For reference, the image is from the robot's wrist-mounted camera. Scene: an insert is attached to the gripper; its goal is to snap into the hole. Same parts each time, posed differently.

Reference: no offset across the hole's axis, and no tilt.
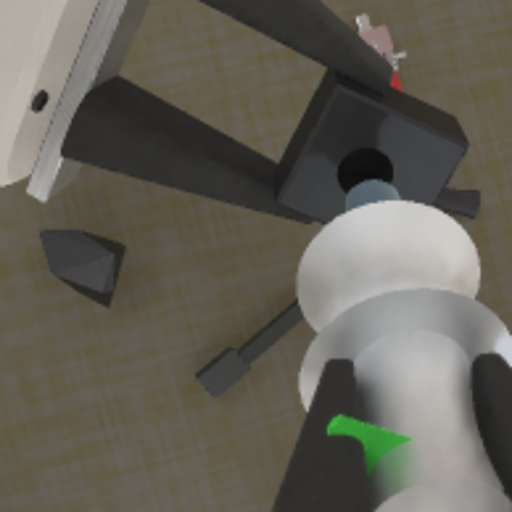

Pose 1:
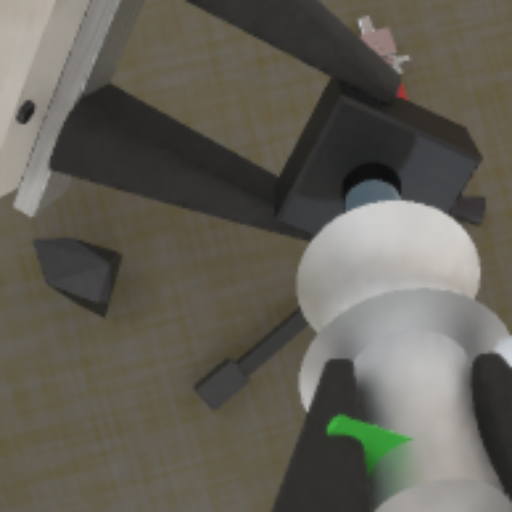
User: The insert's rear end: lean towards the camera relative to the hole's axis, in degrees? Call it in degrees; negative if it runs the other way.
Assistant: 0
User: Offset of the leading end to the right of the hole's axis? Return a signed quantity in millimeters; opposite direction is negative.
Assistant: -0.5
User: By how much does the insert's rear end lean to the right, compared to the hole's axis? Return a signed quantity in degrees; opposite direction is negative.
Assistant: 0
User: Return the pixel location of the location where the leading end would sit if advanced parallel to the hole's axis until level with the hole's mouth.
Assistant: [370, 197]

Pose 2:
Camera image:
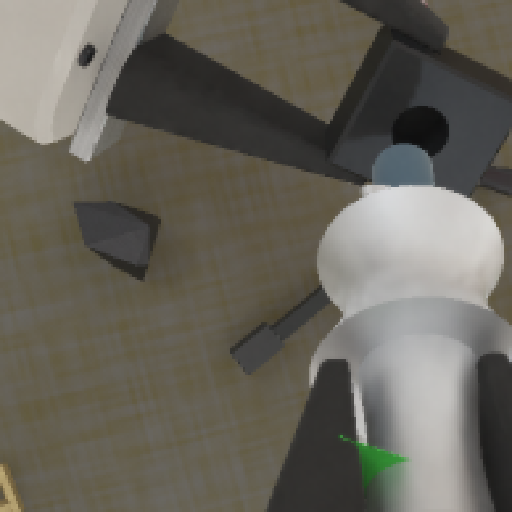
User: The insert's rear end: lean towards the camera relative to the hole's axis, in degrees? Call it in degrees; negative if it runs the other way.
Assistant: -6
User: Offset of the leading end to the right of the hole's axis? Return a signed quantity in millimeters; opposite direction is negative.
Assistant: -5.0
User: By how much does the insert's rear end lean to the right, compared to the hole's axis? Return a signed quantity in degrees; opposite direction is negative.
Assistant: -4
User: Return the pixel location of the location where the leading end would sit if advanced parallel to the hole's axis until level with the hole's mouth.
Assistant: [396, 138]

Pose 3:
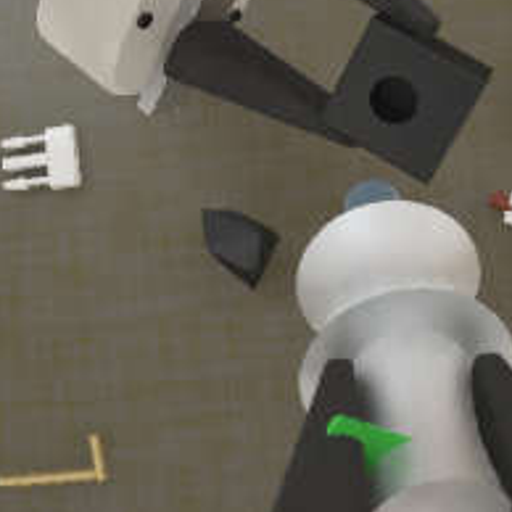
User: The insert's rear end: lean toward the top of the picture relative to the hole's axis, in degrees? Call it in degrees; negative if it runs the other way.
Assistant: -6
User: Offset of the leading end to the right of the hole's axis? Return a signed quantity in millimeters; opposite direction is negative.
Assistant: 4.8
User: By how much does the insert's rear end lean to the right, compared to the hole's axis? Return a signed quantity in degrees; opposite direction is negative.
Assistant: 19
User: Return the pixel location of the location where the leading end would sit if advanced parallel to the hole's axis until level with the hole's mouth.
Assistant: [412, 142]
